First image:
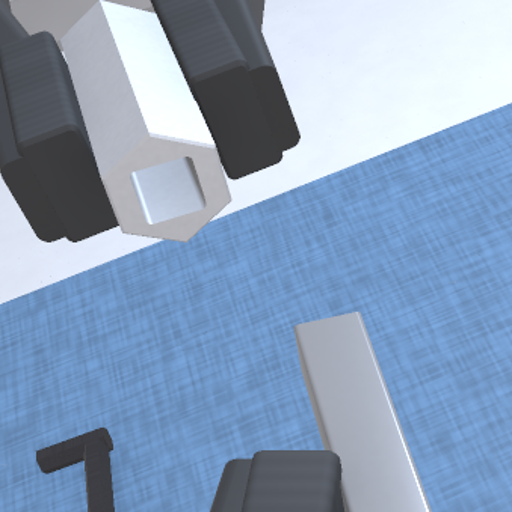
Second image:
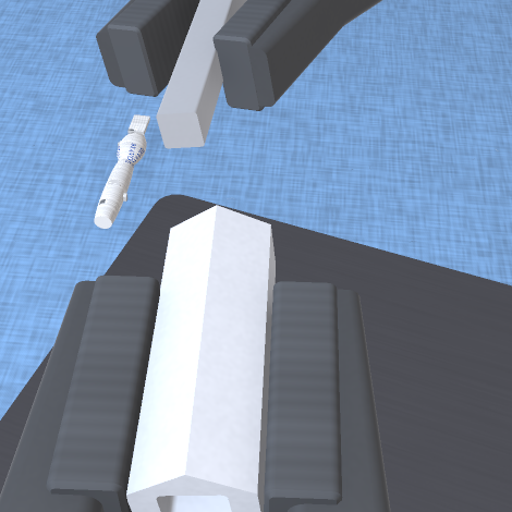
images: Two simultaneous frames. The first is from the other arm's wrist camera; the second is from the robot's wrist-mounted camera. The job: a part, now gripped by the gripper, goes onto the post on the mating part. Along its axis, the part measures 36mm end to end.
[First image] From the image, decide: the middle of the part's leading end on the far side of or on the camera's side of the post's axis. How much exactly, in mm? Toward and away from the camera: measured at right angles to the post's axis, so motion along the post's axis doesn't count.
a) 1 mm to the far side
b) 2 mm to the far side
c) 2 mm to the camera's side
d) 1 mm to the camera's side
c
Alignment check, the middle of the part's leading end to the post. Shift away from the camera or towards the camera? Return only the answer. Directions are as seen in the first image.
Away
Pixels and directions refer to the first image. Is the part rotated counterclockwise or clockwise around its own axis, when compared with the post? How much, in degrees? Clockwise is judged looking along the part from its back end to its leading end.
Clockwise, 4°
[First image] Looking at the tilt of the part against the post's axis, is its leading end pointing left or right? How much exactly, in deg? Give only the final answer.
Right, 5°
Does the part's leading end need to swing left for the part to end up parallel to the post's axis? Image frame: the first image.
Yes
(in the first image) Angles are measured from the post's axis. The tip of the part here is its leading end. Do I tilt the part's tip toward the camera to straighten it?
No.
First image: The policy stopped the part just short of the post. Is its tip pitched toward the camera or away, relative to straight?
Its tip is pitched toward the camera.
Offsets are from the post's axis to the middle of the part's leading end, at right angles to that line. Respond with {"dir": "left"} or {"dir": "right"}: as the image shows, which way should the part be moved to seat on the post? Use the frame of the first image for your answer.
{"dir": "right"}
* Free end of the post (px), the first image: (330, 343)
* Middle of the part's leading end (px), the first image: (169, 190)
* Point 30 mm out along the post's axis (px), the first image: (274, 169)
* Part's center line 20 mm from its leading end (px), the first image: (138, 107)
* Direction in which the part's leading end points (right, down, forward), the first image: [0.37, 0.62, -0.69]
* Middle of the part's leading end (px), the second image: (224, 245)
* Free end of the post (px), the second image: (180, 130)
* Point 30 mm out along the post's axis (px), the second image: (133, 269)
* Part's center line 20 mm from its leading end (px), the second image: (210, 377)
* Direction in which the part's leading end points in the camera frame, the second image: [0.04, -0.69, 0.72]
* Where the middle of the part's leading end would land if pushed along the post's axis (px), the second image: (253, 118)
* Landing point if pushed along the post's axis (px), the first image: (204, 358)
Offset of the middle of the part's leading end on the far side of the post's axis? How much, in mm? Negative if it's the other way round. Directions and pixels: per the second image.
-6
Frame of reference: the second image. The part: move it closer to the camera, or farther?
Farther
